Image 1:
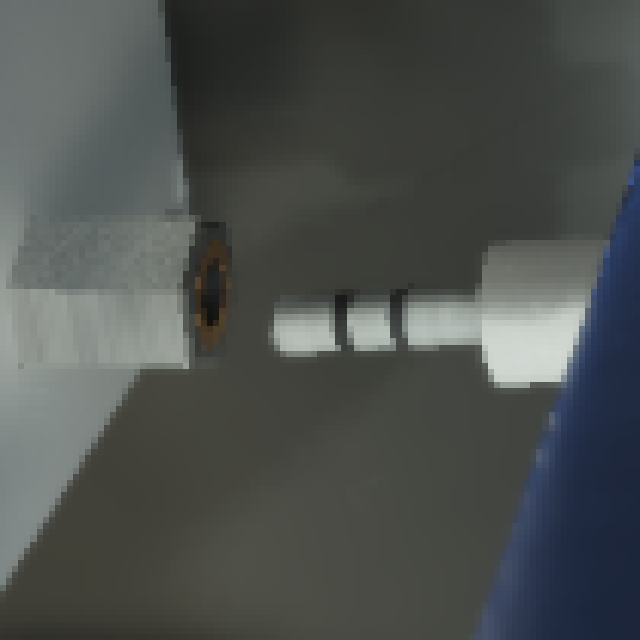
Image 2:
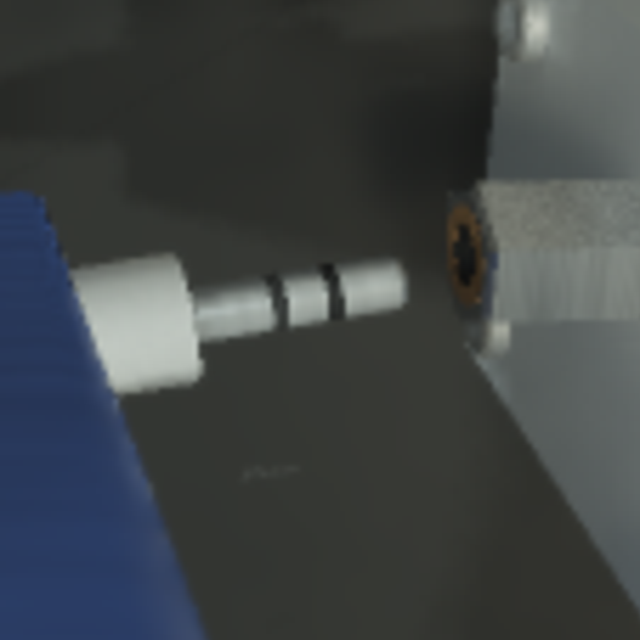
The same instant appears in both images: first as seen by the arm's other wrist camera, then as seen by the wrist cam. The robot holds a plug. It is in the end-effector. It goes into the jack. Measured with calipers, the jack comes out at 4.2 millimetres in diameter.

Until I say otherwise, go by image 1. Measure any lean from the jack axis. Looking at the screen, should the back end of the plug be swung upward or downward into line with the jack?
downward
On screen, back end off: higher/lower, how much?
Higher, 4°
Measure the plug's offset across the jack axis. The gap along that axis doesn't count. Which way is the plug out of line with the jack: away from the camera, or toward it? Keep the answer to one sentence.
It is out of line toward the camera.
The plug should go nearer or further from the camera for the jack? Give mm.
Further, 2.8 mm.
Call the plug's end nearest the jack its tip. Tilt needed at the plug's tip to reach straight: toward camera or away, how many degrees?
Toward, 6°
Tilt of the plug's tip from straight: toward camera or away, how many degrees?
Away, 6°
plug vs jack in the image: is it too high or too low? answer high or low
low
